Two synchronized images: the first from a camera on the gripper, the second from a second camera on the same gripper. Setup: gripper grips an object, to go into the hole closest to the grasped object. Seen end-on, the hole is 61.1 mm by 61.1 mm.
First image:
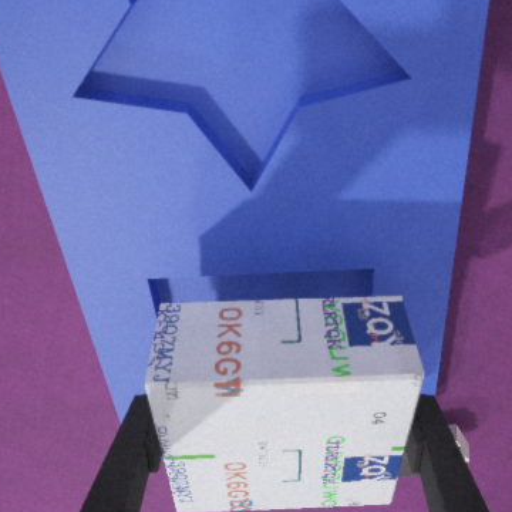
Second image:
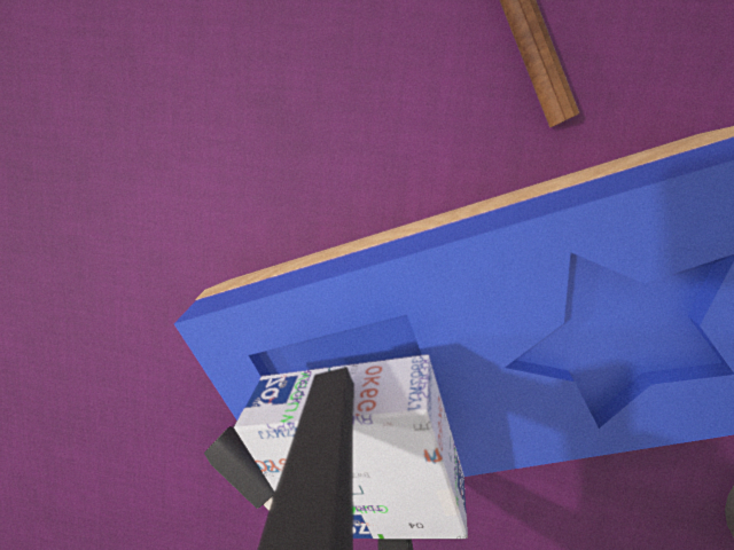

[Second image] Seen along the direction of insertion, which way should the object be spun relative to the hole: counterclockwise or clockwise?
It should be spun counterclockwise.
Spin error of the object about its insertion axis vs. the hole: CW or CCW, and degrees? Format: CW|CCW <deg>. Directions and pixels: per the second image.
CW 3
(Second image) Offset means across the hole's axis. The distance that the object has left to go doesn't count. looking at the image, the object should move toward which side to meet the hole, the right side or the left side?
the left side
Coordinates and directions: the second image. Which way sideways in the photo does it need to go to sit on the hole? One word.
left
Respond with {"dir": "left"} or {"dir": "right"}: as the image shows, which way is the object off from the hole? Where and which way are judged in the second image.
{"dir": "right"}
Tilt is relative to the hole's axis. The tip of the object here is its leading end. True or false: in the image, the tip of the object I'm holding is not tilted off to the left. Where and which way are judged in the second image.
True
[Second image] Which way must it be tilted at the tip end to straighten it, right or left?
left
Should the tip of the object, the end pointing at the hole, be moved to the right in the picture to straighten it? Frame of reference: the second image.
No
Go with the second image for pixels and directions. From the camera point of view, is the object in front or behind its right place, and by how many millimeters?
Behind, 2.1 mm
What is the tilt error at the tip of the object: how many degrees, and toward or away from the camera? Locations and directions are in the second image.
4° toward the camera
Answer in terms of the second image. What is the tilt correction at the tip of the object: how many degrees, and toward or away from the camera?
4° away from the camera
